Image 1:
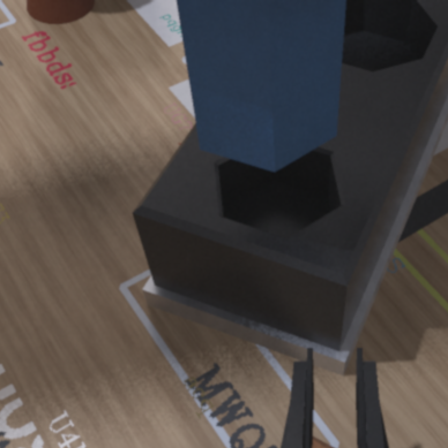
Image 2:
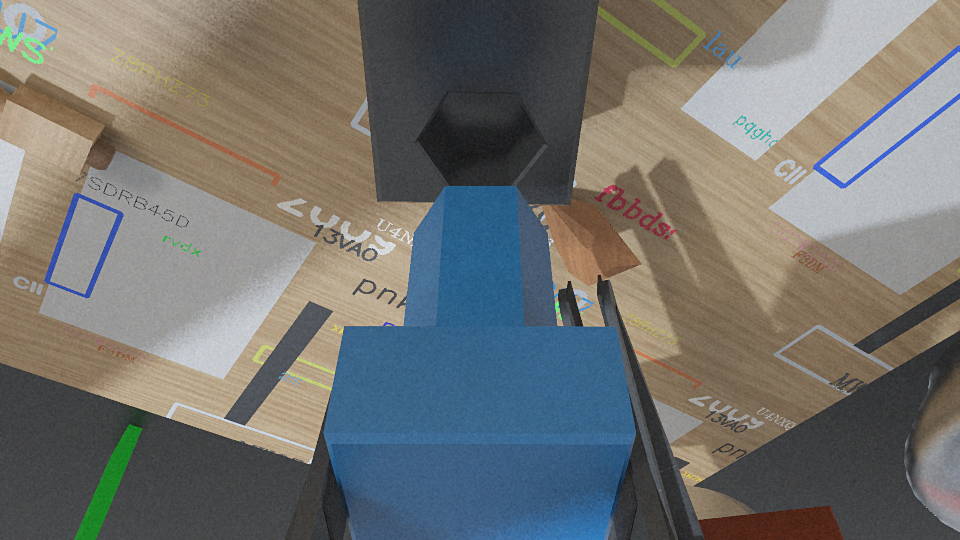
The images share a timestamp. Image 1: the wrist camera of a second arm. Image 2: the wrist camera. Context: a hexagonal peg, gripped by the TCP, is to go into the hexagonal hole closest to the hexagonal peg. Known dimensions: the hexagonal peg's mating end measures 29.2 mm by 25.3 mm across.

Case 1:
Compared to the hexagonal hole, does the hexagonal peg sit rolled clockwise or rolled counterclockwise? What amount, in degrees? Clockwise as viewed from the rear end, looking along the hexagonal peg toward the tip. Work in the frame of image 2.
counterclockwise, 1°

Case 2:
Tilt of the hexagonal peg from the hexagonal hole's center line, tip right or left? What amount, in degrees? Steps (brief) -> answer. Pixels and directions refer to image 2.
Tip at (480, 229)
50 mm back along its center line: (480, 422)
If it were straight, that would be at (480, 422)
The difference has a component of 0.0 px left
At about 6.0 px/mm, that's 0.0 / 6.0 = 0.0 mm
Its rear end leans asin(0.0 / 50) = 0° that way
=> 0°

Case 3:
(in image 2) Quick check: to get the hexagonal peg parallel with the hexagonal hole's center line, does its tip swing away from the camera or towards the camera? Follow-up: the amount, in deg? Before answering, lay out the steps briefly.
Tip at (480, 229)
50 mm back along its center line: (480, 422)
If it were straight, that would be at (480, 422)
The difference has a component of 0.0 px away from the camera
At about 3.47 px/mm, that's 0.0 / 3.47 = 0.0 mm
Its rear end leans asin(0.0 / 50) = 0° that way
=> 0°

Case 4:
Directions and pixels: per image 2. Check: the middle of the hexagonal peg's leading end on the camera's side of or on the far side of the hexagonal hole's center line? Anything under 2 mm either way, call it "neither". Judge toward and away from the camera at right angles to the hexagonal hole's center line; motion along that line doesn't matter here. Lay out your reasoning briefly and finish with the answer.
Image 2: tip at (480, 229), hexagonal hole at (481, 144)
Image 1: tip at (264, 119), hexagonal hole at (278, 182)
Let g be the gap along the axis, d the offset away from image 2's camera, and s the offset to the right in image 2
s ≈ 0.0 mm
In image 2 it looks 18.3 mm out along the axis: 0.55 g + 0.84 d = 18.3
In image 1 it looks 12.0 mm out along the axis: 0.66 g - 0.69 d - 0.3 s = 12.0
Solving: g = 24.3 mm, d = 5.9 mm
=> far side
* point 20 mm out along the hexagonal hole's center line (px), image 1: (276, 116)
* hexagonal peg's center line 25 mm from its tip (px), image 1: (258, 5)
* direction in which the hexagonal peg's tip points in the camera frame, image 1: [-0.05, 0.55, 0.83]
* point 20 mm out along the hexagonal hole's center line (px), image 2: (481, 195)
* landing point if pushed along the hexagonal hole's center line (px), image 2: (480, 165)
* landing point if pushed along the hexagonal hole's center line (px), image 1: (268, 201)
